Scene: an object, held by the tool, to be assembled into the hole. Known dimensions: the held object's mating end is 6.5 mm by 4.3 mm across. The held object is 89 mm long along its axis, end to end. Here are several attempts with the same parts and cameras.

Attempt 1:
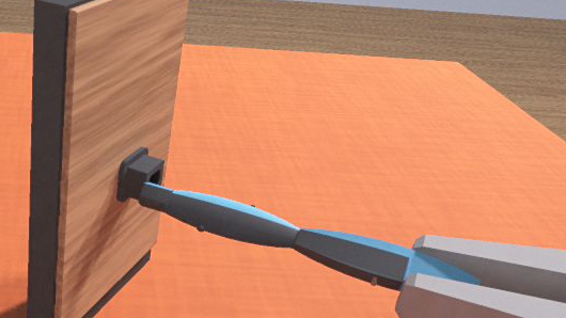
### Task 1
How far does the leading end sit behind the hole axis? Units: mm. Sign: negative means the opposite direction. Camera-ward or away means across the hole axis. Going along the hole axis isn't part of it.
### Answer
-7.5
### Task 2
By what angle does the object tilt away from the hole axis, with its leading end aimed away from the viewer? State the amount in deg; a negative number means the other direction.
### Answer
-5.4
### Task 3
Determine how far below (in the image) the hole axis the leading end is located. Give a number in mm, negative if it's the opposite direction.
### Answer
+4.4
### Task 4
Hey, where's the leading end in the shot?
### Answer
(142, 193)

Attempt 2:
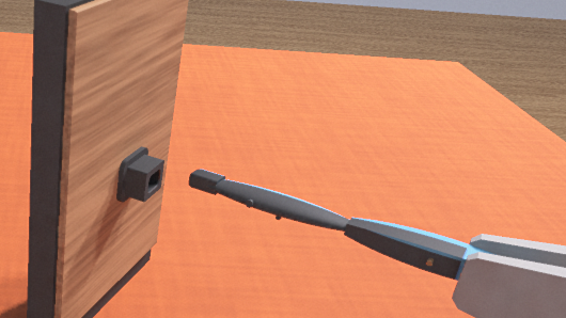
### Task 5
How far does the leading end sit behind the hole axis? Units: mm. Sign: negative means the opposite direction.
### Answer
-2.1
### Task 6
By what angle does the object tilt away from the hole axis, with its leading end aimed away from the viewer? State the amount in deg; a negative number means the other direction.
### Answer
+3.6
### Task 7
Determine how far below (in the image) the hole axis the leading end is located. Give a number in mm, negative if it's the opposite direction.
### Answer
-4.5
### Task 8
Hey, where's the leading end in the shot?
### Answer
(193, 177)

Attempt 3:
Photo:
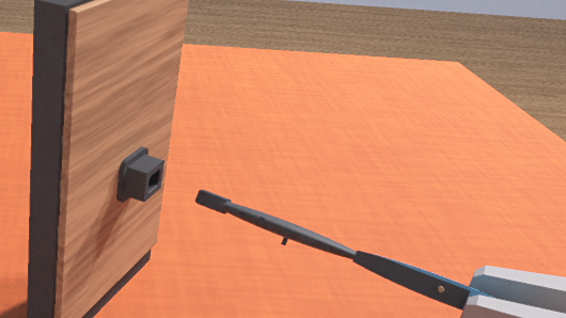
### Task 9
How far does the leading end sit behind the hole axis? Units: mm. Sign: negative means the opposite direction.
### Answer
-3.4
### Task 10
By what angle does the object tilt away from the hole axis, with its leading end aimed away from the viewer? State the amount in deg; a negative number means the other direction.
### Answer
-3.3
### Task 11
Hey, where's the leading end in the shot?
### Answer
(199, 196)

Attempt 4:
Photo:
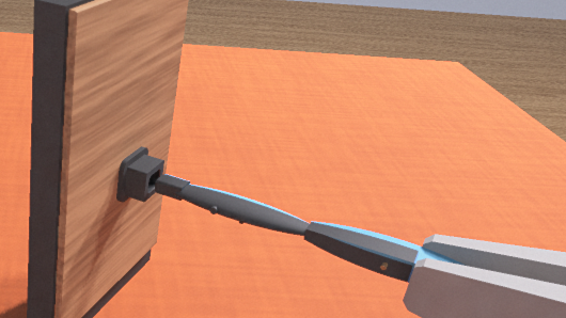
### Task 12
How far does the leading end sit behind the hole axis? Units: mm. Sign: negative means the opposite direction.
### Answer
0.0
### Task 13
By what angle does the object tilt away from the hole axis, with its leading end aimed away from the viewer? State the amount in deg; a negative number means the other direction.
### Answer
0.0
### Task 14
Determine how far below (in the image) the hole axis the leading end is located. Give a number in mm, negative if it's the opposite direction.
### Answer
0.0
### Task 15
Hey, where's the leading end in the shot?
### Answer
(159, 182)
